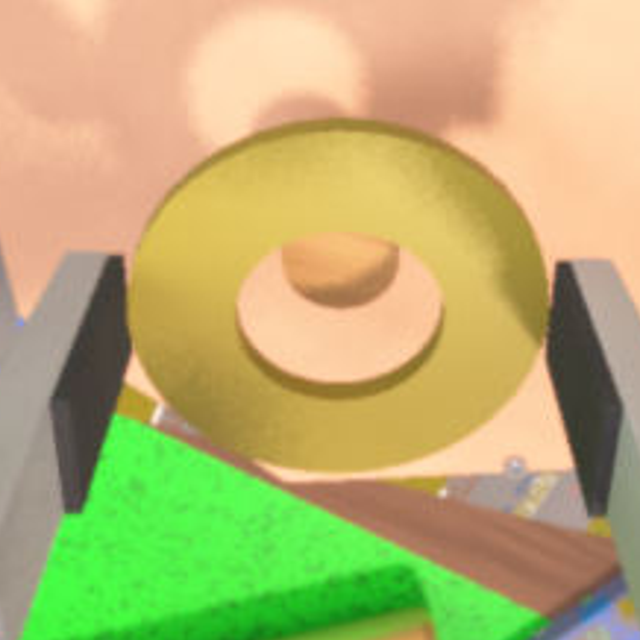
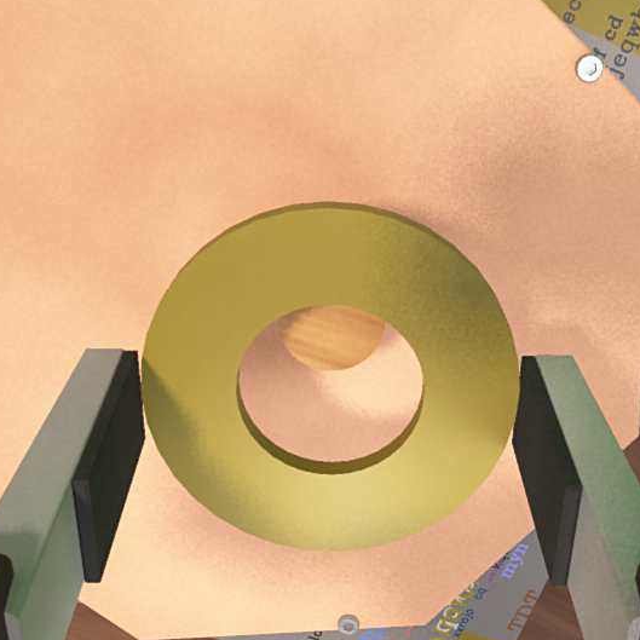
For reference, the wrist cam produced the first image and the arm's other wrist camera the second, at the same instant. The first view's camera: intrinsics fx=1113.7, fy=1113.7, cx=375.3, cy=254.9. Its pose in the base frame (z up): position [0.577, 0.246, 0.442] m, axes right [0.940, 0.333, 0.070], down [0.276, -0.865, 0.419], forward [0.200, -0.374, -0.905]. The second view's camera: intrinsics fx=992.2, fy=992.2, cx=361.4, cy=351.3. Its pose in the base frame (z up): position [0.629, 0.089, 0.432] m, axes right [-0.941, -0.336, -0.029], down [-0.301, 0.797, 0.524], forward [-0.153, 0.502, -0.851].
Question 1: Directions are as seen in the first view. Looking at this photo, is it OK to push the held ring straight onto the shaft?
Yes. It's lined up and straight, so push it straight on.
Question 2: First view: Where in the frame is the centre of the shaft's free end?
(340, 261)
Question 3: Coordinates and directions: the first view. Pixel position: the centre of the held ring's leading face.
(339, 302)
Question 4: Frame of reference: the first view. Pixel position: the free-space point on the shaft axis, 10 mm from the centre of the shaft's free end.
(340, 297)
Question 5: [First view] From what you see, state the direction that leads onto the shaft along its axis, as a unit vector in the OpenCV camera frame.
[-0.02, -0.55, 0.84]
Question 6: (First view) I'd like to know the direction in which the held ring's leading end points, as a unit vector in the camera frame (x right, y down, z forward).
[-0.04, -0.55, 0.84]
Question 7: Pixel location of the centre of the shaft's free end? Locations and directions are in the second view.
(331, 322)
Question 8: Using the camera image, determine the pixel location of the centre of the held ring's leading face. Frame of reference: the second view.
(331, 381)
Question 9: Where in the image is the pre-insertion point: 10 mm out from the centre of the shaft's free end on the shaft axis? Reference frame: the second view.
(331, 344)
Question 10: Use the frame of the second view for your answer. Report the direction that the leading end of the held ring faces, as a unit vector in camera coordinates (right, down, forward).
[0.00, -0.40, 0.92]
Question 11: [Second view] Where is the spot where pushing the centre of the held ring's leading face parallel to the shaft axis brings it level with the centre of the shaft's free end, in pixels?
(331, 342)
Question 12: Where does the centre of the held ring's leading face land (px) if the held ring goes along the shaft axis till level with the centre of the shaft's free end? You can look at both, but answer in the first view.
(340, 241)
